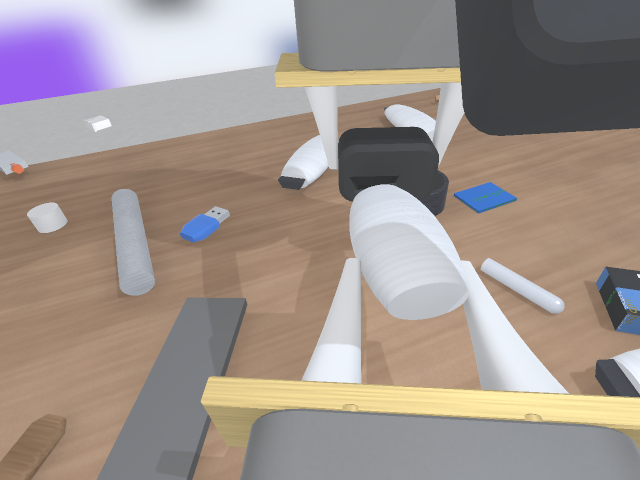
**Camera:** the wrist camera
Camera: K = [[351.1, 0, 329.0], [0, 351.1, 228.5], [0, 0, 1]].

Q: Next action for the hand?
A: Swing the gripped fitting's tail end 6 degrees left and 6 degrees away from the camera, pivoting on its leading end. Roll it 9 degrees clockwise, as seen from its tail end. Move the gripped fitting 3.0 mm towards the camera. Then push it straight in.
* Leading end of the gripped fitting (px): [375, 192]
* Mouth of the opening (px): [373, 184]
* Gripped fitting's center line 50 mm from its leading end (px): [401, 247]
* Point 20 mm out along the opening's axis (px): [378, 206]
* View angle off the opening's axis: 29 degrees
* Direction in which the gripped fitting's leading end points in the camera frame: [-0.07, -0.47, 0.88]
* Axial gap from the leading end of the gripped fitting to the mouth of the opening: 2.5 mm
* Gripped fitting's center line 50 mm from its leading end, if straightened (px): [388, 262]
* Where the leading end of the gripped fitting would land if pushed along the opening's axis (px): [374, 189]
